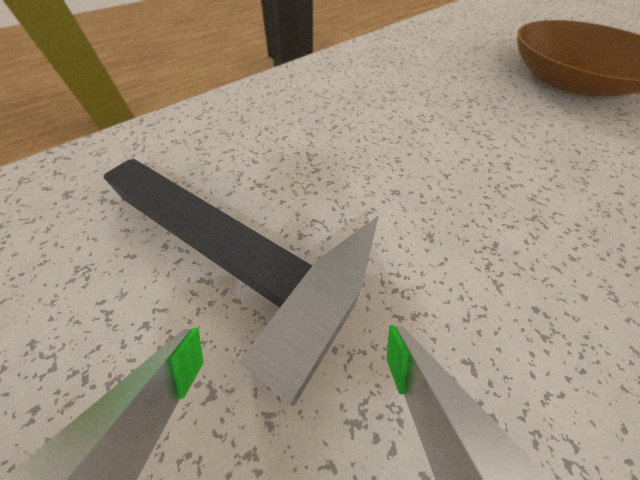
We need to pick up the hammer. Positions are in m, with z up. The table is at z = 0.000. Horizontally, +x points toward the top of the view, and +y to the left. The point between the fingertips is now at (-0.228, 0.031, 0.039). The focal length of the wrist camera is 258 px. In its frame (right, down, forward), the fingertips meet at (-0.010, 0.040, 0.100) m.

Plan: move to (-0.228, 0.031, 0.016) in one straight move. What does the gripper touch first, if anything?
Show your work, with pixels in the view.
Path of the gripper's tip: (295, 343) to (298, 354)
Height above the table: 0.039 m to 0.016 m
Nothing is in the way.
Answer: Nothing

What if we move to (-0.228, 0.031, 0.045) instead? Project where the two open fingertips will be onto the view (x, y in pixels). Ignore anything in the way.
(195, 341) and (391, 338)

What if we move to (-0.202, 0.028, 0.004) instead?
(243, 308) and (372, 306)
